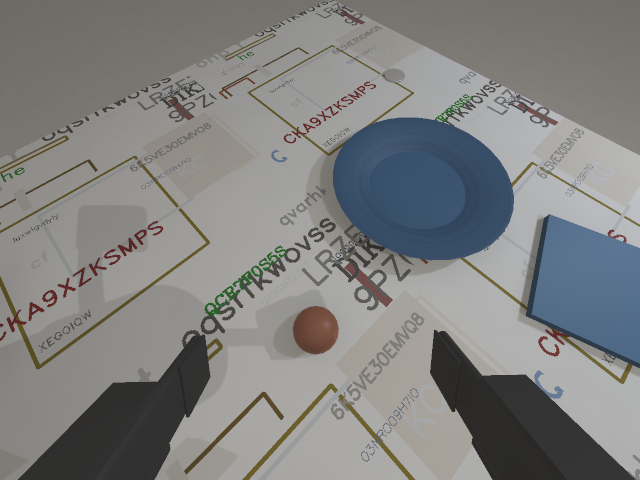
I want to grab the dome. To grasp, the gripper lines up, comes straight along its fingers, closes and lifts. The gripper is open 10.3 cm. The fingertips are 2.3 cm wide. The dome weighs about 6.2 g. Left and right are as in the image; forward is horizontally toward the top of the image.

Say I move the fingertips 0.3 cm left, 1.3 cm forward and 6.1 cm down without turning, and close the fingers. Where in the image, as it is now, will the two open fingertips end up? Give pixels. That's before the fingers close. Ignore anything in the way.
(240, 340) and (391, 337)

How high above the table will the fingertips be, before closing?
1.4 cm

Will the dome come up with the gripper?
No.
